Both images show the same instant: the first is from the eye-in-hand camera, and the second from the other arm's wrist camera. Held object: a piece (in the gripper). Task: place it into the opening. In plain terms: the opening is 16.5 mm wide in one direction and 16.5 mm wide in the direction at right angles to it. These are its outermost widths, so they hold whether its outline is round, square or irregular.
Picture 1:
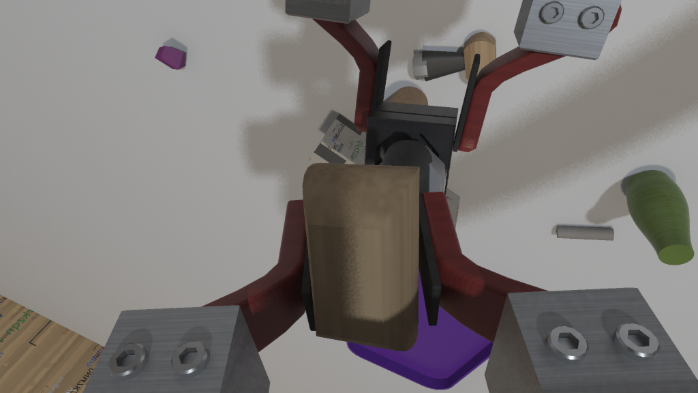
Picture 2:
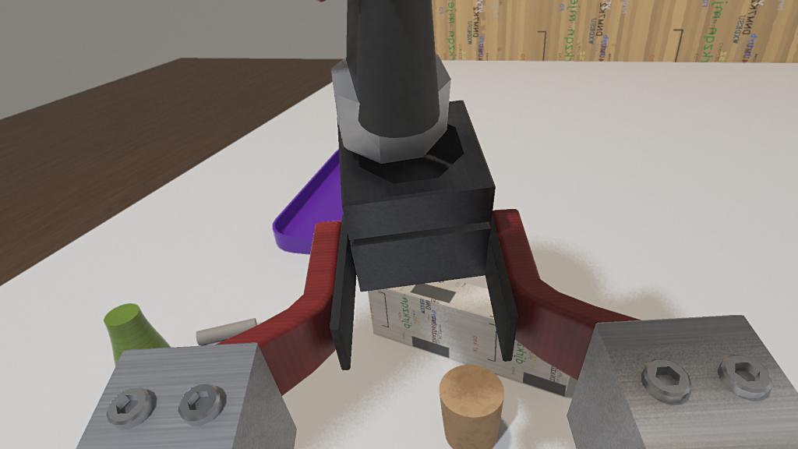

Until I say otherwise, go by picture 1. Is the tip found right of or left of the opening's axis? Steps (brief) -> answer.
Tip at x=413, y=174, opening at x=405, y=163
Gap along the axis ≈ 2.1 mm
Pushed straight in, it lands at x=414, y=172
Its miss has a component of 11.2 px right
Scale that way ≈ 3.79 px/mm
Offset = 11.2 / 3.79 = 3.0 mm
Answer: right
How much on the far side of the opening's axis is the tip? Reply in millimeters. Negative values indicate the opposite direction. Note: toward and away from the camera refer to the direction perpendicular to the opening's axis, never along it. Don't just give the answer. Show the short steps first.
Picture 1: tip at x=413, y=174, opening at x=405, y=163
Picture 2: tip at x=391, y=128, opening at x=408, y=146
Let g be the gap along the axis, d the offset away from picture 1's camera, and s the offset to the right in picture 1
s ≈ 2.9 mm
In picture 1 it looks 2.0 mm out along the axis: 0.34 g + 0.94 d - 0.04 s = 2.0
In picture 2 it looks 2.9 mm out along the axis: 0.78 g + 0.61 d + 0.12 s = 2.9
Solving: g = 2.1 mm, d = 1.5 mm
Answer: 1.5
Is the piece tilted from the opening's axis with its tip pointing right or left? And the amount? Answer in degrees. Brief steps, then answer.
Tip at x=413, y=174
50 mm back along its center line: x=356, y=270
If it were straight, that would be at x=371, y=281
The difference has a component of 17.9 px left
At about 6.45 px/mm, that's 17.9 / 6.45 = 2.8 mm
Its rear end leans asin(2.8 / 50) = 3° that way, so its tip points right
Answer: 3 deg right
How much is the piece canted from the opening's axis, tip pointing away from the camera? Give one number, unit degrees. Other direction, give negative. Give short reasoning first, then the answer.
Tip at x=413, y=174
50 mm back along its center line: x=356, y=270
If it were straight, that would be at x=371, y=281
The difference has a component of 3.6 px towards the camera
At about 5.24 px/mm, that's 3.6 / 5.24 = 0.7 mm
Its rear end leans asin(0.7 / 50) = 1° that way, so its tip points away from the camera
Answer: 1
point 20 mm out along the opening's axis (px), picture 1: x=392, y=190
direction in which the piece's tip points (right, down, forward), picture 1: [0.32, -0.35, 0.88]
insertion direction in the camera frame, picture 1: [0.28, -0.38, 0.88]
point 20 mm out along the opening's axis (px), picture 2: x=401, y=23
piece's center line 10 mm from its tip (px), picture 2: x=389, y=73
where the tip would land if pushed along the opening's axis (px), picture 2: x=392, y=139
